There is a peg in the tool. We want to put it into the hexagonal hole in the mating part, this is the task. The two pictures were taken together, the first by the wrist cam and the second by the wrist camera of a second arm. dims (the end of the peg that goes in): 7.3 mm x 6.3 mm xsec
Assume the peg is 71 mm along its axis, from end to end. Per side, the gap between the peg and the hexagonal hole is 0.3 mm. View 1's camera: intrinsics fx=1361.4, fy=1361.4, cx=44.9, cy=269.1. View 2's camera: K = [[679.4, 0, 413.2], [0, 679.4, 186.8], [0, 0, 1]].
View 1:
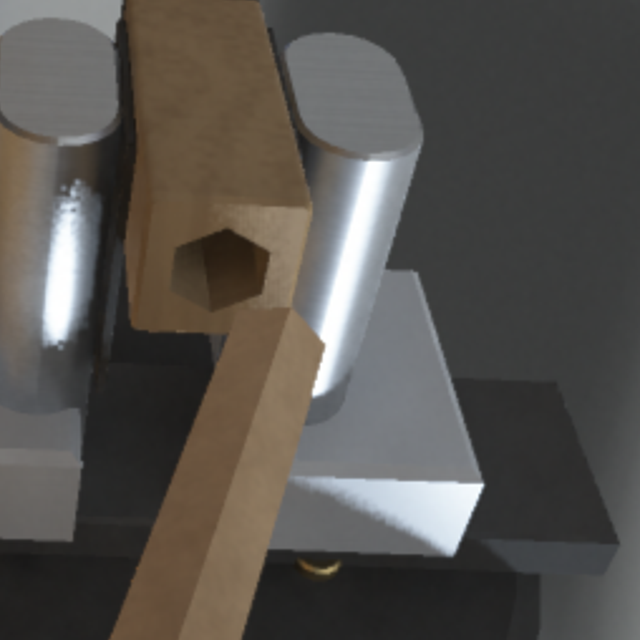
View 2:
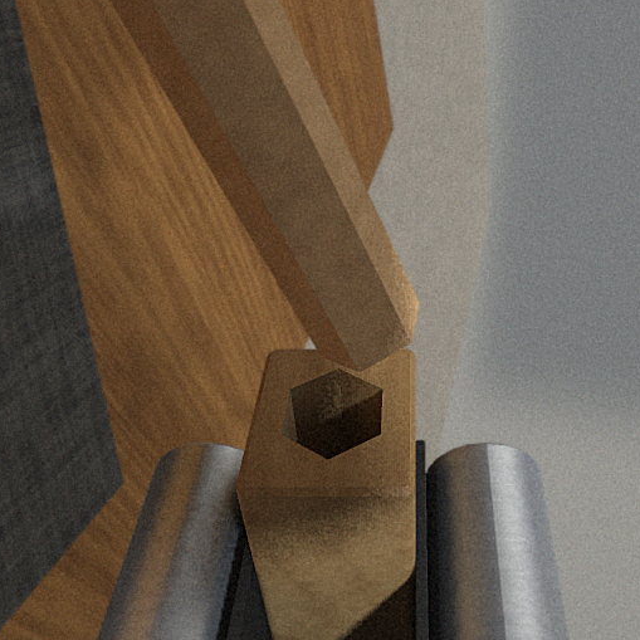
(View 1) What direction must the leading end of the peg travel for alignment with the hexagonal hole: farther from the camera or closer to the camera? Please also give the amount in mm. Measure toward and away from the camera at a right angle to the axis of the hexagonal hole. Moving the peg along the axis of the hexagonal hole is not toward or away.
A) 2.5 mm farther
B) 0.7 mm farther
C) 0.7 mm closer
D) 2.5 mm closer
C
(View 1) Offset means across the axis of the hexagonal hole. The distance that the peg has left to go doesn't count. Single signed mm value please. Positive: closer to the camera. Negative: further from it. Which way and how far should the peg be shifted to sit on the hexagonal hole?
0.7
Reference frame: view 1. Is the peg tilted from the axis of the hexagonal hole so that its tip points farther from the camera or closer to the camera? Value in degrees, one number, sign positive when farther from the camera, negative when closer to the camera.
8
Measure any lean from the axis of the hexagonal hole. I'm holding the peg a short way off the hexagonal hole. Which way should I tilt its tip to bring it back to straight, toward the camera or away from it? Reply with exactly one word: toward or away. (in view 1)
toward
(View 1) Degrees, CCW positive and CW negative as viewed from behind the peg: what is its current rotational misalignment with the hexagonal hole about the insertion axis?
-8°
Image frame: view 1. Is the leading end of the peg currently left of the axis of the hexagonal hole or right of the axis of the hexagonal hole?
right
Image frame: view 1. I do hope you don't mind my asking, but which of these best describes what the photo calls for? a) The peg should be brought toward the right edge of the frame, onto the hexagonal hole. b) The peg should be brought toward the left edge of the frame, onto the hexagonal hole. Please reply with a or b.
b
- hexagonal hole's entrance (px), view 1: (219, 271)
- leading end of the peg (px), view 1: (274, 346)
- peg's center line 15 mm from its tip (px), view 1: (222, 496)
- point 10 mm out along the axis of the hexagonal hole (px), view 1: (234, 365)
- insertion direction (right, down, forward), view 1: [0.00, -0.63, 0.78]
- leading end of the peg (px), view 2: (370, 329)
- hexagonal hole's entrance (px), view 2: (333, 411)
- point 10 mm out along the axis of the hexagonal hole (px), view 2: (323, 307)
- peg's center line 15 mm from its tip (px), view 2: (270, 137)
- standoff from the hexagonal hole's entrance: 8.0 mm
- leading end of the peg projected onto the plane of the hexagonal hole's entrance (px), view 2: (374, 409)
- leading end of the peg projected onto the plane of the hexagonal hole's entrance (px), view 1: (259, 272)
